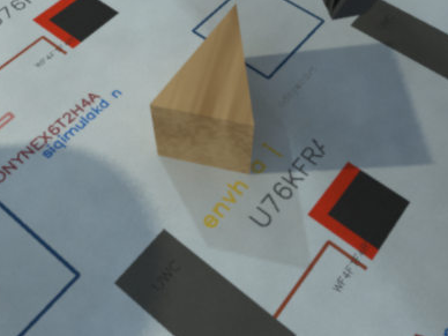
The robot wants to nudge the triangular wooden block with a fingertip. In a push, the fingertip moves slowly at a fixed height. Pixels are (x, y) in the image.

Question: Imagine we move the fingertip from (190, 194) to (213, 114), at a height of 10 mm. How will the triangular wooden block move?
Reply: It slides along with almost no turn.
